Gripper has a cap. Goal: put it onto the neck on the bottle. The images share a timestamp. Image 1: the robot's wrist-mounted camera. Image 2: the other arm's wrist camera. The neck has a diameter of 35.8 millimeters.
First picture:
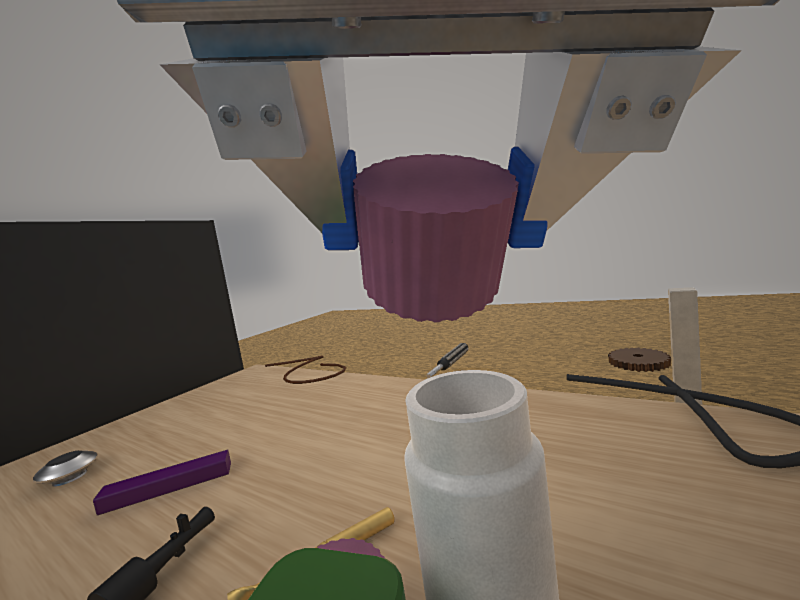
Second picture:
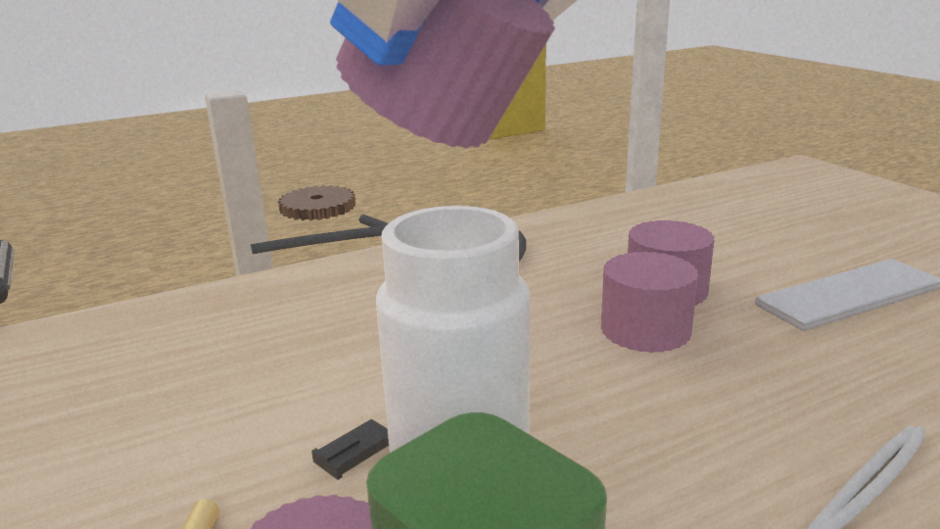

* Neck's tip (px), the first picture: (463, 390)
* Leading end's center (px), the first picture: (430, 276)
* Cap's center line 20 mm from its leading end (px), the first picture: (432, 215)
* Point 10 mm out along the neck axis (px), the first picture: (459, 359)
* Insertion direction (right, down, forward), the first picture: [0.14, 0.98, 0.12]
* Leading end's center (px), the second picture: (415, 95)
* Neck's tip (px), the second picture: (450, 228)
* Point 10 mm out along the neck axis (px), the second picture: (448, 191)
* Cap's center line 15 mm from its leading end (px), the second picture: (444, 40)
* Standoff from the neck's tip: 35.2 mm
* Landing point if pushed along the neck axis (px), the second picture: (423, 231)
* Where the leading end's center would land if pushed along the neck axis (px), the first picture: (445, 387)

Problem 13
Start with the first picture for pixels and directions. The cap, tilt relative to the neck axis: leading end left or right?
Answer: Left

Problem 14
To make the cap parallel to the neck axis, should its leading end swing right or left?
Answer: Right

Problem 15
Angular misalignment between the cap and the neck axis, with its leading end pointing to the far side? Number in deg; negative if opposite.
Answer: 30

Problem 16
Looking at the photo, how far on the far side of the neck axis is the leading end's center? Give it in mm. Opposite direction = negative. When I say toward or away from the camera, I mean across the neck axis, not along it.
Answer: 4.3

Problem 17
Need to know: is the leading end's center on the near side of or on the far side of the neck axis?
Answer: Far side

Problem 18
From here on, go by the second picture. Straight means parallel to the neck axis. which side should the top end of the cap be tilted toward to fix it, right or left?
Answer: left

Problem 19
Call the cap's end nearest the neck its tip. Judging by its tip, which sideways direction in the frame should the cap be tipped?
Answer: Right
